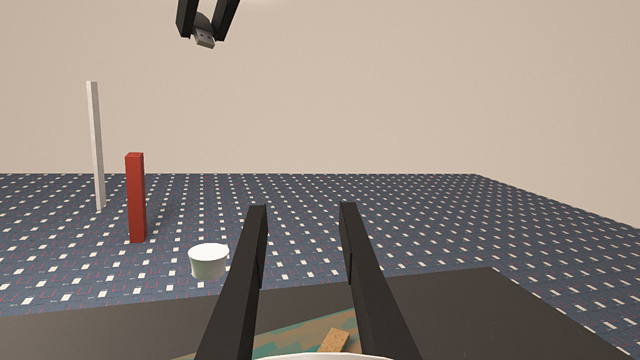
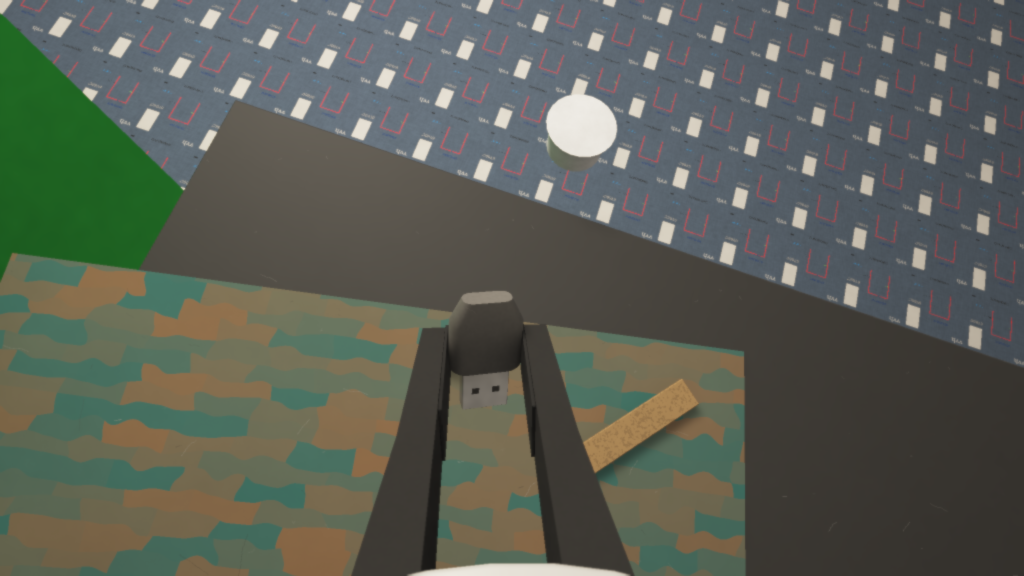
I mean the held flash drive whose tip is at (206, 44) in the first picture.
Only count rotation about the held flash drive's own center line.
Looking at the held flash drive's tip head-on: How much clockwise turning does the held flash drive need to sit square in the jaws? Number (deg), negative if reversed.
-11
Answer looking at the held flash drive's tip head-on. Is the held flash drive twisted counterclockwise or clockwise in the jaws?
Clockwise
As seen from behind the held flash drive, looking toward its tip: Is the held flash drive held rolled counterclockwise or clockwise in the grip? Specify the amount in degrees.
Counterclockwise, 11°
